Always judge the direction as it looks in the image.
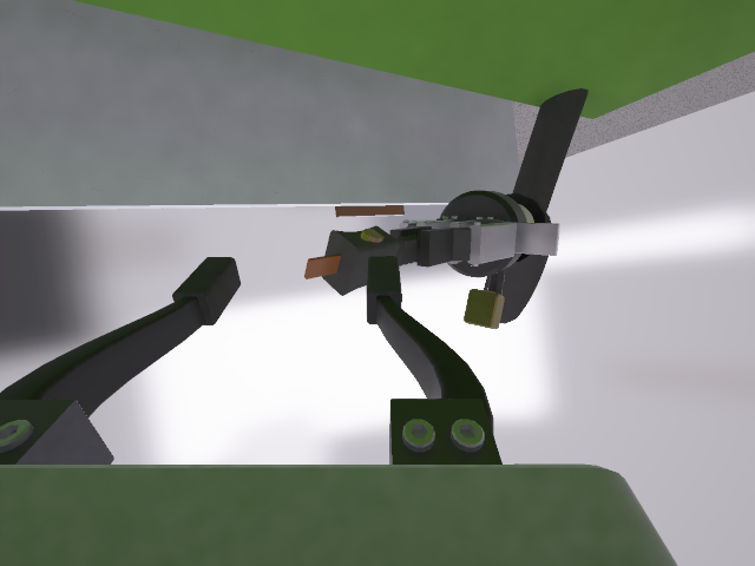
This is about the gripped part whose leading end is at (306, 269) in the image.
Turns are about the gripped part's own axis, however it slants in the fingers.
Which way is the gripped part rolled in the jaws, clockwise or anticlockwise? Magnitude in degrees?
25 degrees clockwise
